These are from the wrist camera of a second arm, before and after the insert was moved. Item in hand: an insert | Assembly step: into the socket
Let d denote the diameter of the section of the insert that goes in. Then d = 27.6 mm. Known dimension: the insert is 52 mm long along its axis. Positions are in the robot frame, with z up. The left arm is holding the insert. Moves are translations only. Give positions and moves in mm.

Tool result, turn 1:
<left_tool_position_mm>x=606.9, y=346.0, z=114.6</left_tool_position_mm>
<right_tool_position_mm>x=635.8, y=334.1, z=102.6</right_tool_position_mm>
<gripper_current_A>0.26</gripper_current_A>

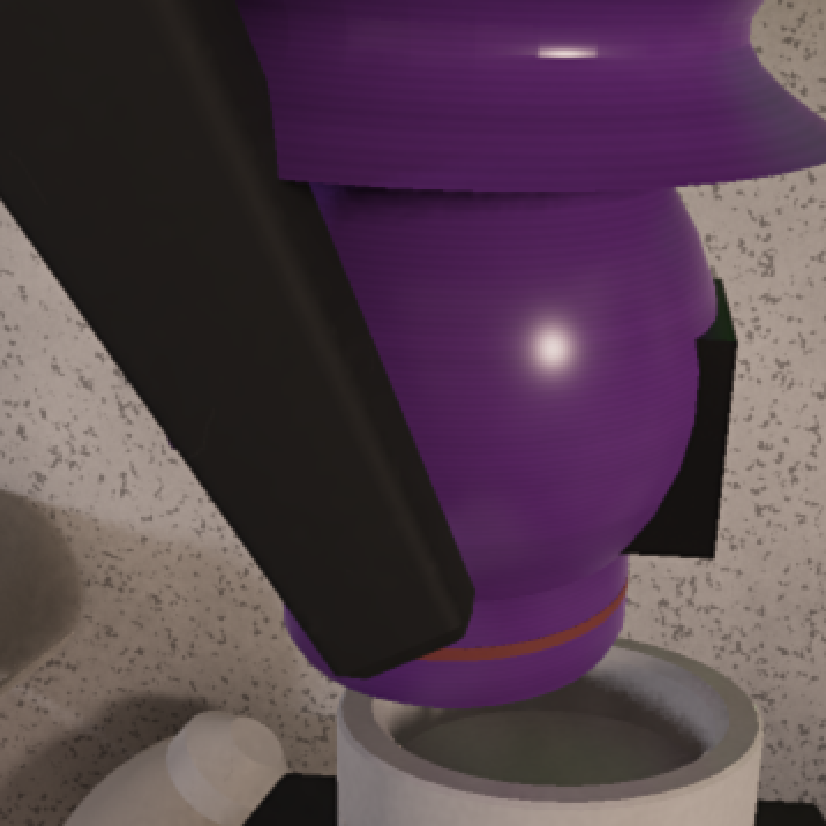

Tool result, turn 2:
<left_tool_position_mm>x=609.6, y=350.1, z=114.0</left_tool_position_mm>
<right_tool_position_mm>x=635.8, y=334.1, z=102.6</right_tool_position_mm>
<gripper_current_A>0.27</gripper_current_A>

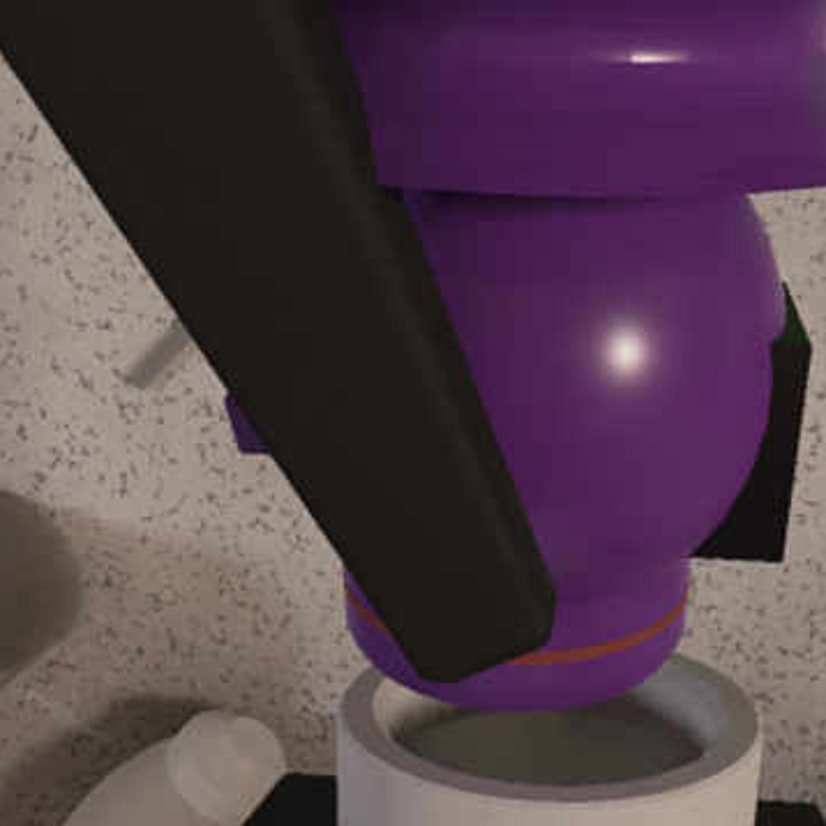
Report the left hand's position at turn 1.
x=606.9, y=346.0, z=114.6
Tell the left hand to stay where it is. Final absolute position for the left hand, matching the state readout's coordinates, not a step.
x=609.6, y=350.1, z=114.0
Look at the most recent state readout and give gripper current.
0.27 A
